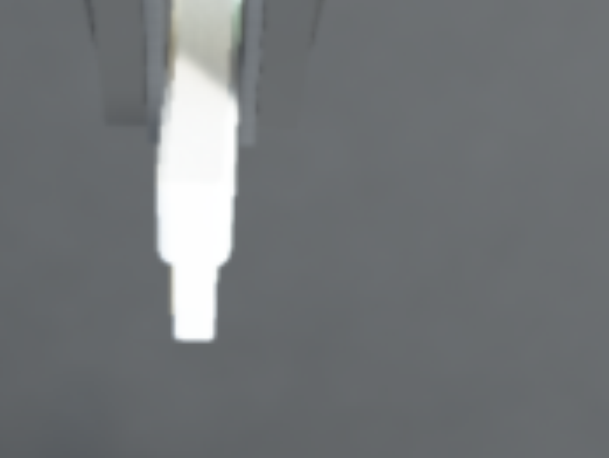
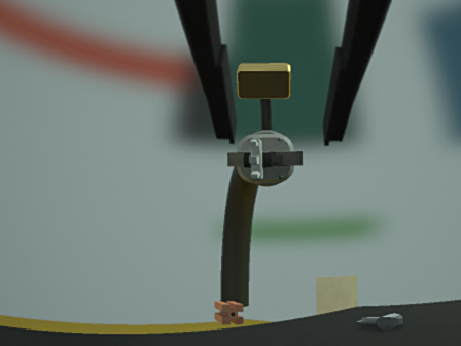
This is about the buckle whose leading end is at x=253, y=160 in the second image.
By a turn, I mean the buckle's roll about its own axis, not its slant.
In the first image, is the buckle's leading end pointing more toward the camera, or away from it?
Away
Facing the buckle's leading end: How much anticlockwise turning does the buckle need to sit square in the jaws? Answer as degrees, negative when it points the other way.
-2
